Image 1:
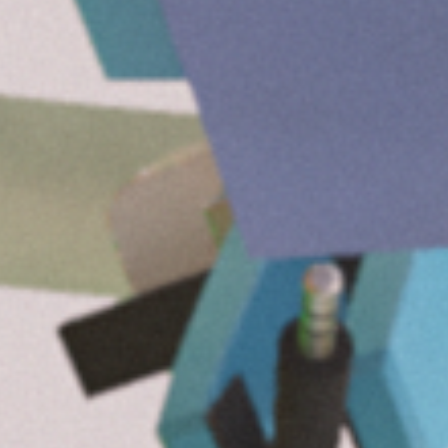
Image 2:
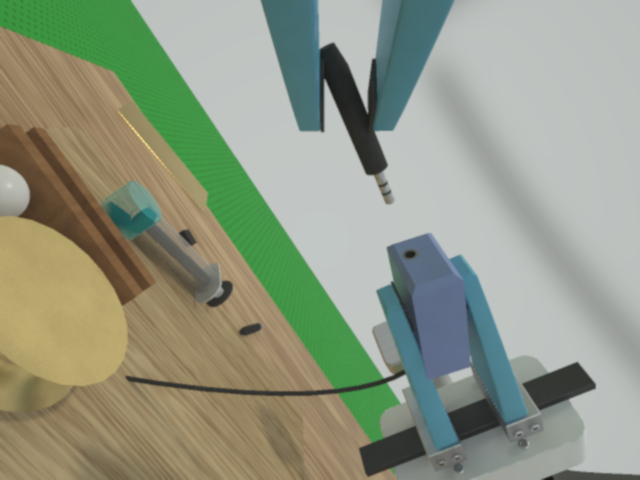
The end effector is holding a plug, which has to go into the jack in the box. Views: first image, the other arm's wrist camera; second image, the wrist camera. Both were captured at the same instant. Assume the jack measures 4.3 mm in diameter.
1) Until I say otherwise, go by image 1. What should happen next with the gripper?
Swing the plug's back end 10 degrees to the right and 4 degrees away from the viewer, pivoting on its tip. Shift the plug 3.6 mm to the right. Then slide it straight in.
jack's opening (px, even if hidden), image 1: (331, 139)
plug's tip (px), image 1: (322, 277)
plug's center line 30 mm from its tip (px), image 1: (309, 414)
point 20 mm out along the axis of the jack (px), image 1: (354, 245)
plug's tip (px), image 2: (390, 202)
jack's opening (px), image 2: (410, 254)
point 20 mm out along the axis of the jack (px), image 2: (402, 212)
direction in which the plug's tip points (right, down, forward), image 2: [0.41, 0.76, 0.51]
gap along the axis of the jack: 25.0 mm
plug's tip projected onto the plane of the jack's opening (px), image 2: (400, 256)
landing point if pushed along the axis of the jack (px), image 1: (289, 150)
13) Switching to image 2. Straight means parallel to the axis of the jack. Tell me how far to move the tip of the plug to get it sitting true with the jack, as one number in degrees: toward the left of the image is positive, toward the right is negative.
10°
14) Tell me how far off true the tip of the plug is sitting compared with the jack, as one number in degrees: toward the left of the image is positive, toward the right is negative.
-10°
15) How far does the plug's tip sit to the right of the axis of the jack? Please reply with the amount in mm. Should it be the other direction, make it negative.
-3.6
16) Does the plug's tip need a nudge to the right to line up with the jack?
yes
